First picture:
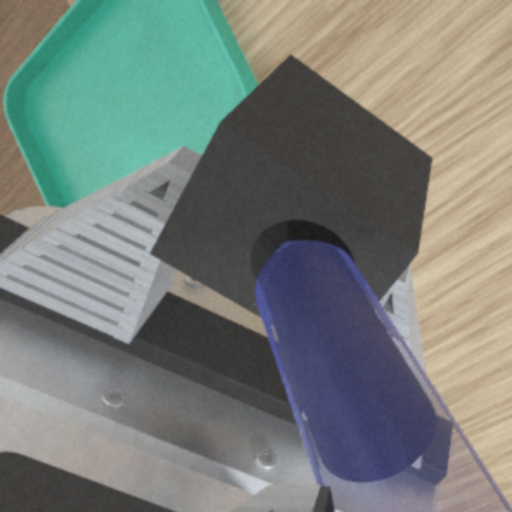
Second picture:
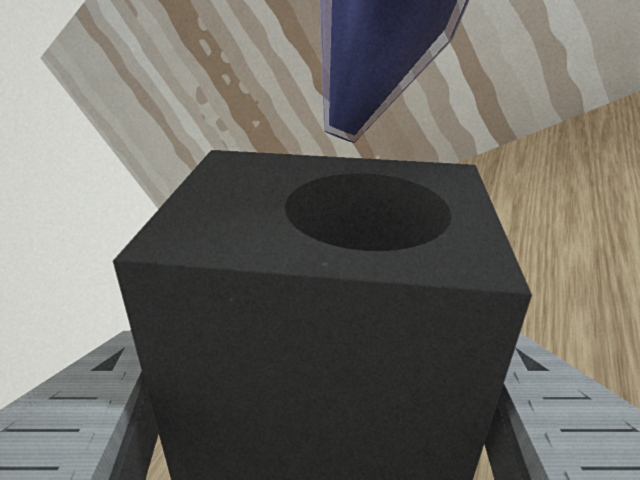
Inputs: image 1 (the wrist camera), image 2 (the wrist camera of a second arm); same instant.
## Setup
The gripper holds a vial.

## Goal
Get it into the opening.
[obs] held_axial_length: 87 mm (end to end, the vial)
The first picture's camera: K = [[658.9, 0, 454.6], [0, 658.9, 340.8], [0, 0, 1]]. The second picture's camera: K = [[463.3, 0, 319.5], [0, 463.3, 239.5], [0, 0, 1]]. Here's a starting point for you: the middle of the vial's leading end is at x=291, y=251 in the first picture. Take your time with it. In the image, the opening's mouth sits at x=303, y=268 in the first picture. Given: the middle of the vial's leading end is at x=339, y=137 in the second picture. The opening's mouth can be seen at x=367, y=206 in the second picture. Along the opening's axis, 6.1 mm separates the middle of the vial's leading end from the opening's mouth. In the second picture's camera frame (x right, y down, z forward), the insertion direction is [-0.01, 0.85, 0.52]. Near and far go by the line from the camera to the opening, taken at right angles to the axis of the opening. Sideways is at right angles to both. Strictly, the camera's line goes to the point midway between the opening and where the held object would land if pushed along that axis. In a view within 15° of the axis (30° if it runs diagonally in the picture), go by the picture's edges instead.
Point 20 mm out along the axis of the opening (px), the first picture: x=275, y=333
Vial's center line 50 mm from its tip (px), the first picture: x=385, y=448
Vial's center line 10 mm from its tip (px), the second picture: x=372, y=49
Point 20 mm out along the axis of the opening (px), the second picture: x=382, y=7
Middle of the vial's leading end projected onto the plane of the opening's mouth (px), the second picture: x=337, y=184
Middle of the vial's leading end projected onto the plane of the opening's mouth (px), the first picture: x=299, y=235
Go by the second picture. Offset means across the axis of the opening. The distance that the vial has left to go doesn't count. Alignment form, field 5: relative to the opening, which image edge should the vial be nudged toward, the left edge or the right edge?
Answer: Right edge
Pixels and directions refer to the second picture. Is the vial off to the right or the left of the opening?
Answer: It's off to the left.
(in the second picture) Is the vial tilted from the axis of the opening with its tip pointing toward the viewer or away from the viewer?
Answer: Toward
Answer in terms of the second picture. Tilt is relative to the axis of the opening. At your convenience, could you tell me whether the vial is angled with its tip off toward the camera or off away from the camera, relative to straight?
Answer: Toward
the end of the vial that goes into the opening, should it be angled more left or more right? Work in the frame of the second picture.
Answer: right
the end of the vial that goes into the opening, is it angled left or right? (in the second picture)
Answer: left
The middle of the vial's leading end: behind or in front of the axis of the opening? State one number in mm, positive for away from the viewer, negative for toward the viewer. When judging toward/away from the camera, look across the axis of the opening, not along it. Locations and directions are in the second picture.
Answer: 5
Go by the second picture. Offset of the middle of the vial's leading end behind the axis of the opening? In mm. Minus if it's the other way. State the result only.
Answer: 5
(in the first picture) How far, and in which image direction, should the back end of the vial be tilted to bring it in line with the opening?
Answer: 20° to the left
